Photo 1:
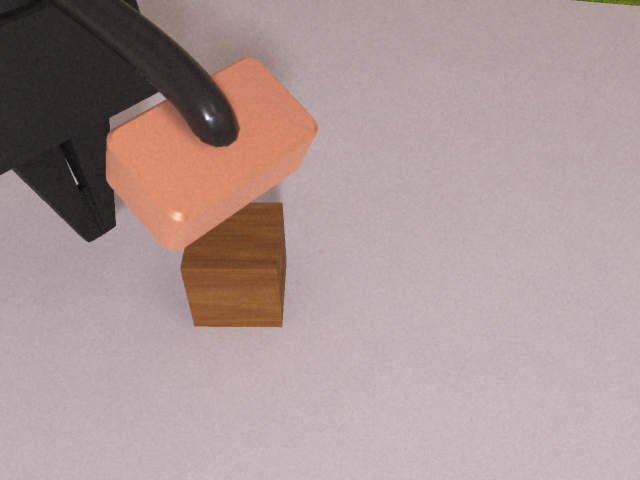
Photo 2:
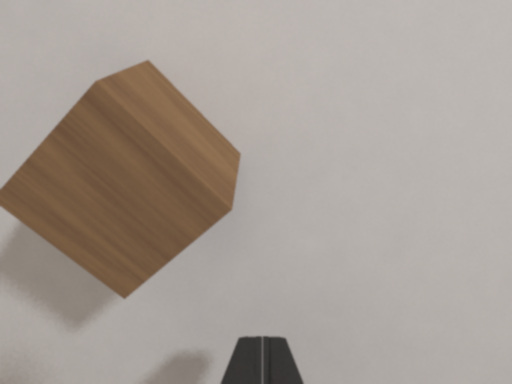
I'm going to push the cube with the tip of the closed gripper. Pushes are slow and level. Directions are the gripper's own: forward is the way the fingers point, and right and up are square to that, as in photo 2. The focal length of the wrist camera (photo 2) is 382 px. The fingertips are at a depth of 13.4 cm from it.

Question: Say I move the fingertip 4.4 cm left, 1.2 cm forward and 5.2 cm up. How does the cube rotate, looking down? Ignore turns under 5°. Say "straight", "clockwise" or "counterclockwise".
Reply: clockwise
